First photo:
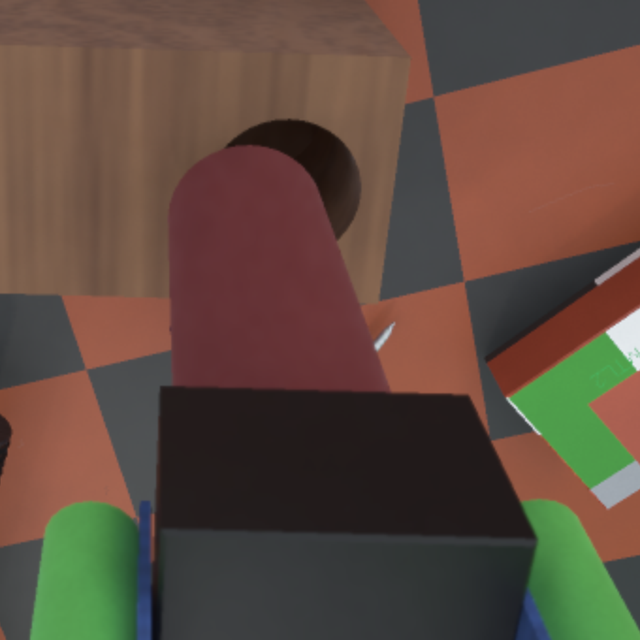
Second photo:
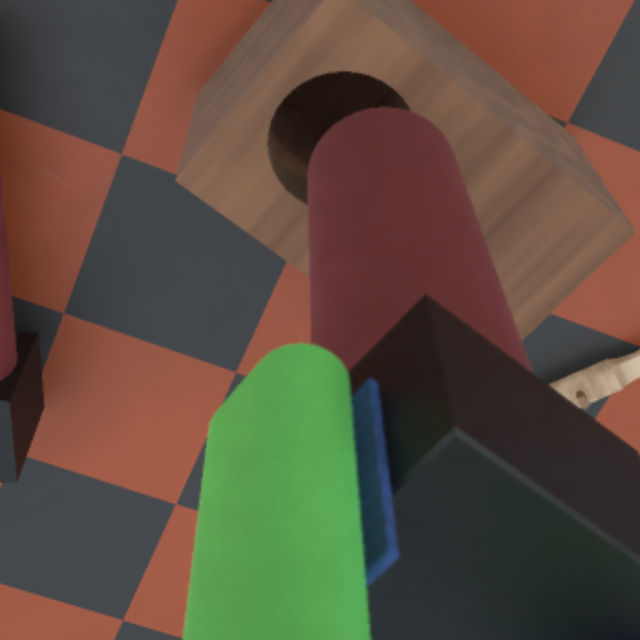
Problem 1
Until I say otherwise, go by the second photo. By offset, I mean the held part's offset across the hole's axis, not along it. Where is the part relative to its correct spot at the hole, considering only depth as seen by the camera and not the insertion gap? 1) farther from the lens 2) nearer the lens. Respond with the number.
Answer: 1
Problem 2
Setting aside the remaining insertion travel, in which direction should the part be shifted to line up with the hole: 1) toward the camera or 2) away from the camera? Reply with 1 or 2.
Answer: 1
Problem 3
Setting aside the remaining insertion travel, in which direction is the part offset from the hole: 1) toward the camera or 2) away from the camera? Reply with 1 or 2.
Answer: 2
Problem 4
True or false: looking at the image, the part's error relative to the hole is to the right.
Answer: True
